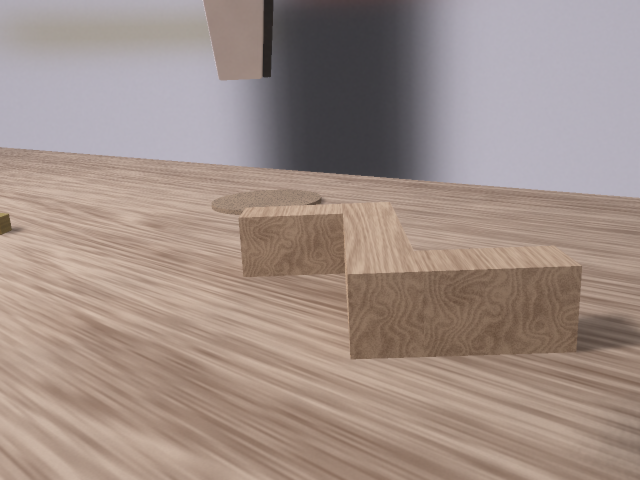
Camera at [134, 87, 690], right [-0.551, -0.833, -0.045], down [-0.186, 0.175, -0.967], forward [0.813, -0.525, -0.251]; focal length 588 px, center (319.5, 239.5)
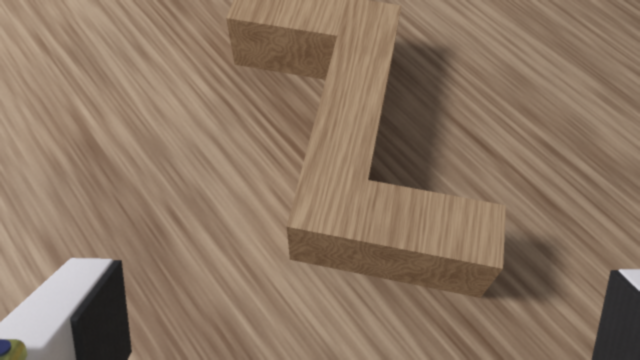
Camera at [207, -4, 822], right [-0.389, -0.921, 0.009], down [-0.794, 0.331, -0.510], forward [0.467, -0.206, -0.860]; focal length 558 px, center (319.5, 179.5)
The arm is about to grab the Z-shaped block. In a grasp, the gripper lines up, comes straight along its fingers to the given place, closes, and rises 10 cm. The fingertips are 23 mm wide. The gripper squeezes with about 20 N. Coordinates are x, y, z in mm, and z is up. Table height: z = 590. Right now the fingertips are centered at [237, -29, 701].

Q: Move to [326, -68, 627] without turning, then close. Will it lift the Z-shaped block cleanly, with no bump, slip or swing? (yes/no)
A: yes
